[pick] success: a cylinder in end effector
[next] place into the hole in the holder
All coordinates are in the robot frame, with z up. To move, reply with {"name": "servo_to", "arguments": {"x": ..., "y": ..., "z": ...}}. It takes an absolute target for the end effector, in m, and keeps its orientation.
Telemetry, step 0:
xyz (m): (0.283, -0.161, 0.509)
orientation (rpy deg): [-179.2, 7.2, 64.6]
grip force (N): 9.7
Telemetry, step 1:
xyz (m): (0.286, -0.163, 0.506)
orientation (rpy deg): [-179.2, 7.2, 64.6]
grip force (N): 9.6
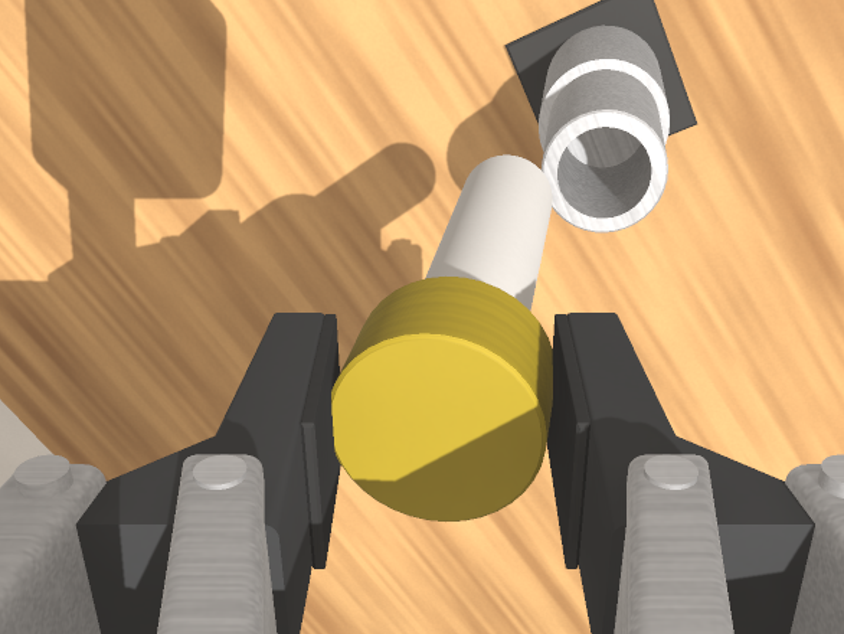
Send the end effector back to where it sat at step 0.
{"name": "servo_to", "arguments": {"x": 0.283, "y": -0.161, "z": 0.509}}
